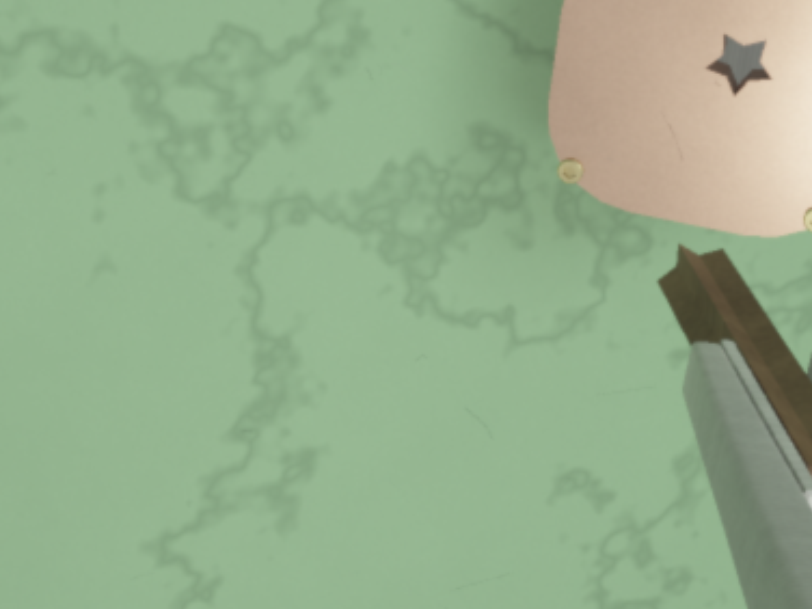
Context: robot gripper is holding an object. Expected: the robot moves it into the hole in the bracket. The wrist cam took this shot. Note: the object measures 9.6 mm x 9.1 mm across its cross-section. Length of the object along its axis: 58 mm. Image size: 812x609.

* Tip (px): (694, 273)
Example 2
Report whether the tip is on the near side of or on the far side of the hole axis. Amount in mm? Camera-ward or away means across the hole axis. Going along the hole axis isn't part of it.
Far side, 14.7 mm
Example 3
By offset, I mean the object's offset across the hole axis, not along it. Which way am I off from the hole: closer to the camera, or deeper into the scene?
Deeper into the scene.
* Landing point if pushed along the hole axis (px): (728, 149)
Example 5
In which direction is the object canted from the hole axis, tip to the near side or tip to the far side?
Far side
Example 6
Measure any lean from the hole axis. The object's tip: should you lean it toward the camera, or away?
toward
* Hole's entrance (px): (740, 63)
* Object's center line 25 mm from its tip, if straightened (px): (672, 351)
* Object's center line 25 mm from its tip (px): (742, 356)
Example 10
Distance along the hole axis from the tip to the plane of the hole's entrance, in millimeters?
Unclear from nearly end-on: roughly 39 to 65 mm. A look from the side would help.
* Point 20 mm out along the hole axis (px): (730, 95)
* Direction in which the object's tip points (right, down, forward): [0.03, -0.27, 0.96]
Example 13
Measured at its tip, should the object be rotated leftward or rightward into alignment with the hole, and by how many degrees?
Rightward, 18°
